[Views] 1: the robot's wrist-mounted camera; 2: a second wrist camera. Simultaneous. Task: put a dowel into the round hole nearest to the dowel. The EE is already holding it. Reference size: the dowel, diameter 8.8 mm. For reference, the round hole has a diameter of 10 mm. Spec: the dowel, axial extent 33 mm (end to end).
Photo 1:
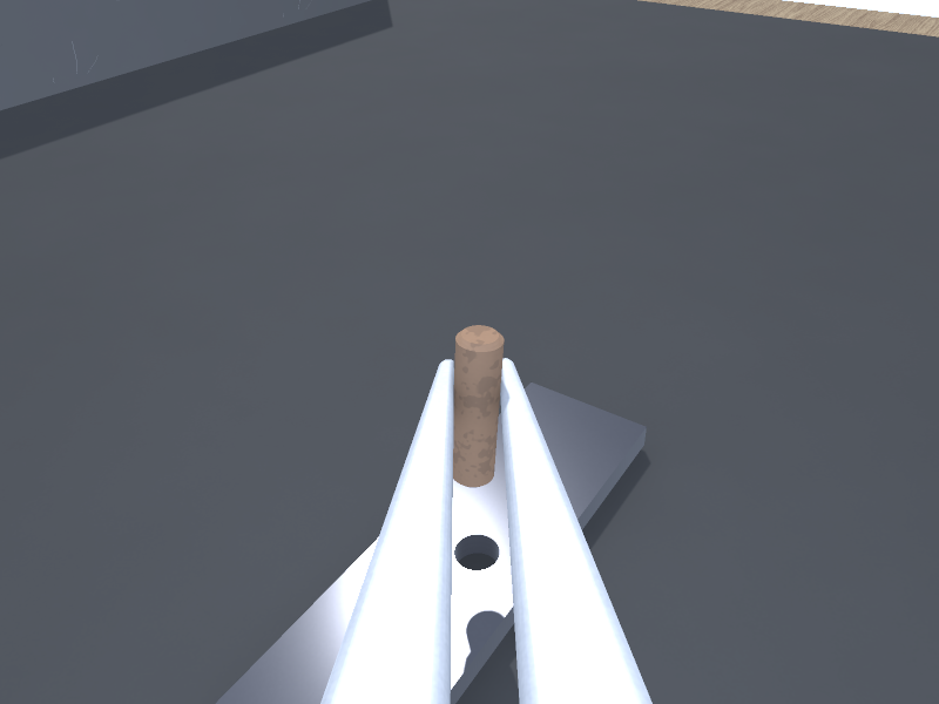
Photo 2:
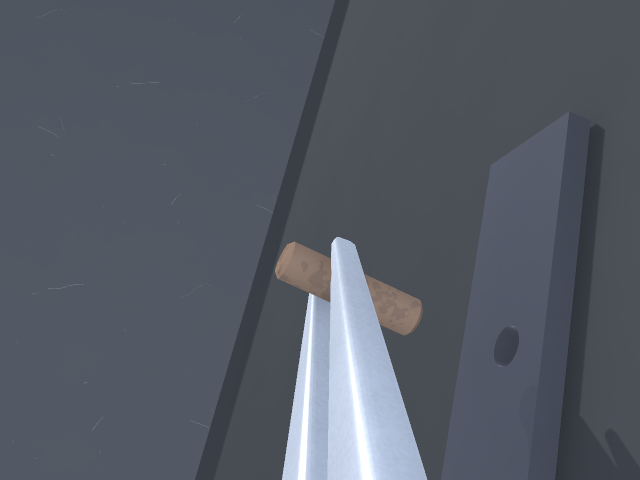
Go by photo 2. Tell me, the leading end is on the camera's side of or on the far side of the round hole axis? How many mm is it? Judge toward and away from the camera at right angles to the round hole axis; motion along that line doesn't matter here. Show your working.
Photo 2: leading end at (414,318), round hole at (506,346)
Photo 1: leading end at (472,476), round hole at (476,551)
Let g be the gap along the axis, d the offset away from photo 2's camera, and s the offset downward in photo 2
s ≈ 0.8 mm
In photo 2 it looks 20.6 mm out along the axis: 0.86 g + 0.51 d = 20.6
In photo 1 it looks -0.5 mm across the axis (right is positive): -0.59 d - 0.8 s = -0.5
Solving: g = 24.1 mm, d = -0.2 mm
So: camera's side, 0.2 mm
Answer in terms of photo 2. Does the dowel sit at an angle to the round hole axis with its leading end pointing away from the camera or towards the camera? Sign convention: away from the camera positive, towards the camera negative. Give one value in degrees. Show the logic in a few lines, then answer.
If it were straight, the dowel would be seen about 67° from end-on
It's seen about 68° from end-on
Its tail end leans 68 - 67 = 1° away from the camera, so its leading end points towards the camera
So: -1
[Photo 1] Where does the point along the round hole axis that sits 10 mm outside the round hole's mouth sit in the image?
(475,521)
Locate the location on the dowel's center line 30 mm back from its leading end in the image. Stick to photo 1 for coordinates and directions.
(479,350)
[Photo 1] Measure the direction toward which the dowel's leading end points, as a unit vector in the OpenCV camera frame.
[-0.04, 0.85, 0.52]
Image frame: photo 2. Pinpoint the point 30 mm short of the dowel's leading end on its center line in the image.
(296,264)
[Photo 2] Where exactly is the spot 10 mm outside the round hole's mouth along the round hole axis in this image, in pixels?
(469,333)
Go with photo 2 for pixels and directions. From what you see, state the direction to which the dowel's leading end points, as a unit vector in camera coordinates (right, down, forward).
[0.89, 0.42, 0.21]
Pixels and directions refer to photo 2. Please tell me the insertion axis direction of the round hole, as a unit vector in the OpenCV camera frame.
[0.92, 0.33, 0.23]
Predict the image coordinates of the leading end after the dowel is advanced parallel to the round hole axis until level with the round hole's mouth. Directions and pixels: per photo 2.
(505,349)
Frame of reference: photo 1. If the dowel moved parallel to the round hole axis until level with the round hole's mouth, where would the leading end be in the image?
(474,554)
